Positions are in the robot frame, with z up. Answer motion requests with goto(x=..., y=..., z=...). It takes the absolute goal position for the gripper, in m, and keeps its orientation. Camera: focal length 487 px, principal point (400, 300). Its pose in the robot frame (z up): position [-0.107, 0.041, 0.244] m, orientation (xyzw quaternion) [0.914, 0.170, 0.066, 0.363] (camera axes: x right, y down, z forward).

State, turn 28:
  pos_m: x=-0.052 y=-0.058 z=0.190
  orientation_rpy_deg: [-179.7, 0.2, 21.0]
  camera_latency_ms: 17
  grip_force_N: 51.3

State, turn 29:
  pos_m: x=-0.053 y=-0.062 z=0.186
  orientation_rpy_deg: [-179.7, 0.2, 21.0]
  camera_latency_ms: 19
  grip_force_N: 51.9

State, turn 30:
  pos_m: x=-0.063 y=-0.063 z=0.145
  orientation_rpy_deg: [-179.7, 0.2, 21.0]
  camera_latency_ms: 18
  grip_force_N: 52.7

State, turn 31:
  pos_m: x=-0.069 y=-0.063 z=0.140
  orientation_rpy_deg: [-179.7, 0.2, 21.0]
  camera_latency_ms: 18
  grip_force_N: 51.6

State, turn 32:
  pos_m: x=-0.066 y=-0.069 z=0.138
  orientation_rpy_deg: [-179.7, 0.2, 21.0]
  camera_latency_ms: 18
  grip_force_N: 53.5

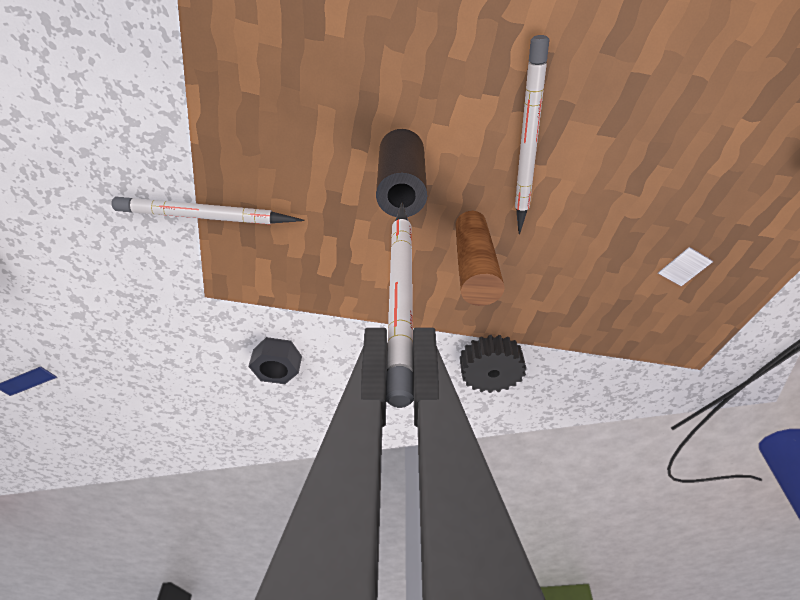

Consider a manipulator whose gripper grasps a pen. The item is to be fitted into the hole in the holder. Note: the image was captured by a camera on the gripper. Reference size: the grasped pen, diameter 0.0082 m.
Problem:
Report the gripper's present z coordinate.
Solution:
0.138 m
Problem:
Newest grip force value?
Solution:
53.5 N
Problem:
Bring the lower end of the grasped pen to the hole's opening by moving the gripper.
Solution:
goto(x=-0.066, y=-0.070, z=0.130)
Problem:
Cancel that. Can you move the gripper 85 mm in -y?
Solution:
goto(x=-0.066, y=-0.154, z=0.138)
